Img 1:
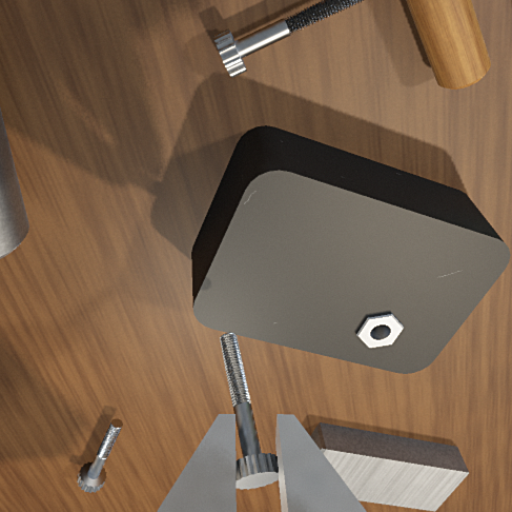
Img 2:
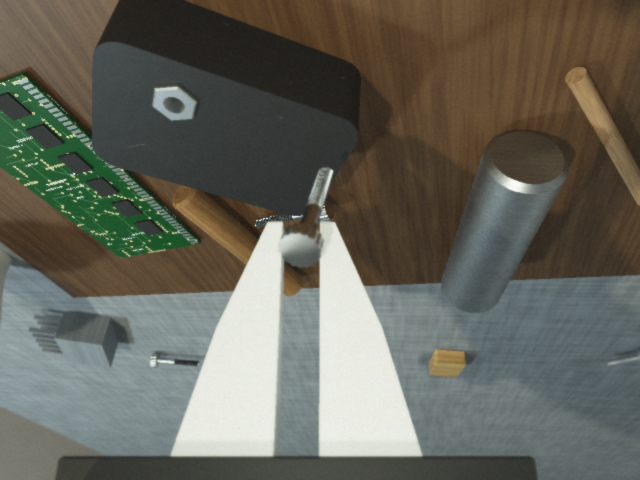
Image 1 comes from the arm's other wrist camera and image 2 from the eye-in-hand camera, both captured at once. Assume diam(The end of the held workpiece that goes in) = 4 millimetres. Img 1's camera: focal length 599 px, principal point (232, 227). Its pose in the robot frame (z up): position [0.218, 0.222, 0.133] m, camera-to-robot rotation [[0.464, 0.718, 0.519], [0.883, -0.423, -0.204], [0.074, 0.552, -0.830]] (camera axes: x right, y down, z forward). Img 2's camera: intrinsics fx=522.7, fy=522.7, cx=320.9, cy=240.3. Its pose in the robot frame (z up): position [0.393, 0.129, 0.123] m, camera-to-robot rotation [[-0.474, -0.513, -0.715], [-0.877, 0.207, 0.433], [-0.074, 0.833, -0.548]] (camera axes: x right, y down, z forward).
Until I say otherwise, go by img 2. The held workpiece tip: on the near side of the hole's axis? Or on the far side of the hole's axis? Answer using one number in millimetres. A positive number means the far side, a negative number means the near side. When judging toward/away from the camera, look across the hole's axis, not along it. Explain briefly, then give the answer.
Img 2: tip at (326, 172), hole at (174, 105)
Img 1: tip at (228, 336), hole at (380, 332)
Let g be the gap along the axis, d the offset away from img 2's camera, and s the offset to the right in img 2
s ≈ 41.0 mm
In img 2 it looks 2.1 mm out along the axis: 0.72 g + 0.68 d - 0.14 s = 2.1
In img 1 it looks -10.2 mm out along the axis: 0.73 g - 0.54 d - 0.43 s = -10.2
Solving: g = 10.5 mm, d = 0.4 mm
Answer: 0.4
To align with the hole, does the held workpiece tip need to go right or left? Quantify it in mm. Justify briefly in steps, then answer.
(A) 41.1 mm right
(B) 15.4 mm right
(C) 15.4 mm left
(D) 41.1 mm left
Tip at (326, 172), hole at (174, 105)
Gap along the axis ≈ 10.3 mm
Pushed straight in, it lands at (328, 143)
Its miss has a component of 159.4 px right
Scale that way ≈ 3.88 px/mm
Offset = 159.4 / 3.88 = 41.1 mm
Answer: D
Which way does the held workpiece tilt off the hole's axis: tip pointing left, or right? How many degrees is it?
right, 11°
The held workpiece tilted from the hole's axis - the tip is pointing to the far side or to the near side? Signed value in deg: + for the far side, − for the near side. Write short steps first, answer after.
If it were straight, the held workpiece would be seen about 49° from end-on
It's seen about 33° from end-on
Its back end leans 49 - 33 = 16° to the near side, so its tip points to the far side
Answer: 16
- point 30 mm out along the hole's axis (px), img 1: (419, 431)
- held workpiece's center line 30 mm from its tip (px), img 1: (255, 472)
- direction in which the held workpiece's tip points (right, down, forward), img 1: [-0.18, -0.76, 0.62]
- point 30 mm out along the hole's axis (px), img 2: (143, 198)
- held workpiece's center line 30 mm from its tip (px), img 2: (301, 246)
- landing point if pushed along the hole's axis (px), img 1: (225, 306)
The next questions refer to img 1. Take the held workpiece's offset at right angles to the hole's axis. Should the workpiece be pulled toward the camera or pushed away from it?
pushed
